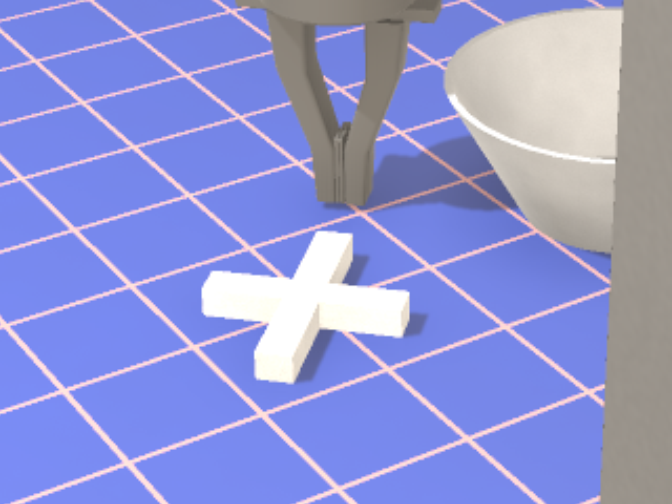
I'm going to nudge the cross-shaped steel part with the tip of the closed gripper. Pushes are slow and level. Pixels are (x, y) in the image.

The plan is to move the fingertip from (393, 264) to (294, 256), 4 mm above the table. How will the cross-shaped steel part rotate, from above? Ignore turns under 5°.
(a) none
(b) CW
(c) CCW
c
